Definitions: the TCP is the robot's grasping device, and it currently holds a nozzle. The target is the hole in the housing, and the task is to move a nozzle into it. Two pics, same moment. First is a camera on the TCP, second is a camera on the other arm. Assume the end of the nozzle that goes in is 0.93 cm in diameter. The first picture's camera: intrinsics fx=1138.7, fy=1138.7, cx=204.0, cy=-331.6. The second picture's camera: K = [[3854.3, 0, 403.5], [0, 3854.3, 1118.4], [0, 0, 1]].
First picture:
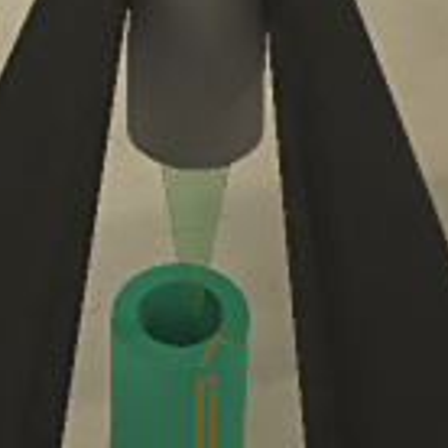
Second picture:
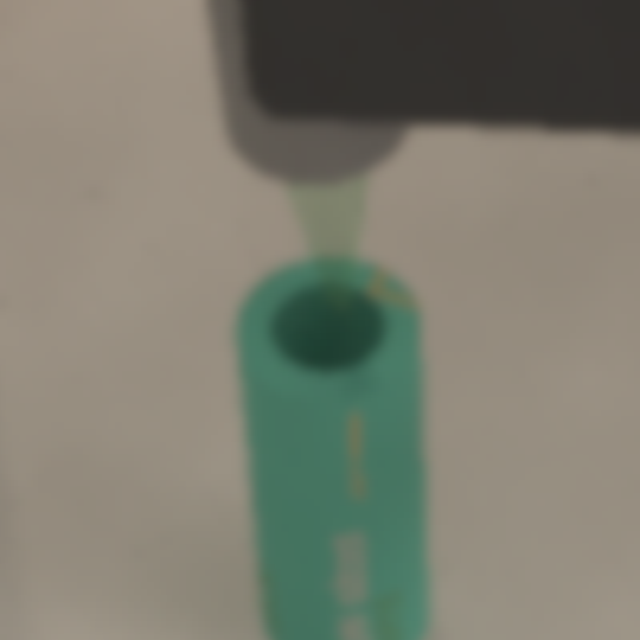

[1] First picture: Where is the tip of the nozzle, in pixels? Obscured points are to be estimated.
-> (193, 310)
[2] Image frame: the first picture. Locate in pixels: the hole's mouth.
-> (180, 312)
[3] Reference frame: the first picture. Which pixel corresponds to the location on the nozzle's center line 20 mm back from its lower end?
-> (195, 157)
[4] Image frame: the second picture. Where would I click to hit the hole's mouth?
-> (328, 327)
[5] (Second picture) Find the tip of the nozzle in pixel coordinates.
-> (341, 303)
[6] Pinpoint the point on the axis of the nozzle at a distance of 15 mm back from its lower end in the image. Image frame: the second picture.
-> (327, 187)
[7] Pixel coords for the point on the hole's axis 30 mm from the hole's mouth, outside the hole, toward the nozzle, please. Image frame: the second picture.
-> (313, 82)
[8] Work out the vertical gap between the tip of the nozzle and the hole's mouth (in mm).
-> 1 mm
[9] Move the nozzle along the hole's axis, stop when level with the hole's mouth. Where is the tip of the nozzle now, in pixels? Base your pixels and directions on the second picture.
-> (341, 314)
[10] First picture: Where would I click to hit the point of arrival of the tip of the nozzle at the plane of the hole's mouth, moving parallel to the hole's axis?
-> (192, 320)
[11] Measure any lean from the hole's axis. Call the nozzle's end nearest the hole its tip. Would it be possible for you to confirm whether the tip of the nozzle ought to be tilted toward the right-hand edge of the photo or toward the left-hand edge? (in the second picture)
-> It ought to be tilted toward the left-hand edge.
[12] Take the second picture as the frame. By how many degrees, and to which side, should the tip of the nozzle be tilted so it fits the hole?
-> 2° to the left
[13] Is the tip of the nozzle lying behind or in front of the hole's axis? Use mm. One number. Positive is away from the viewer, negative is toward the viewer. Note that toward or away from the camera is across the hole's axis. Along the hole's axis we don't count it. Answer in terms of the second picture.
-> 1
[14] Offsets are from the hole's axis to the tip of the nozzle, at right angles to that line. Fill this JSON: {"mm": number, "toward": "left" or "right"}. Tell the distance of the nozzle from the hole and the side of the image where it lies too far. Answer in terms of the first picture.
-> {"mm": 2, "toward": "right"}
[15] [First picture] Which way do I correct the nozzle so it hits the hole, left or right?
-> left
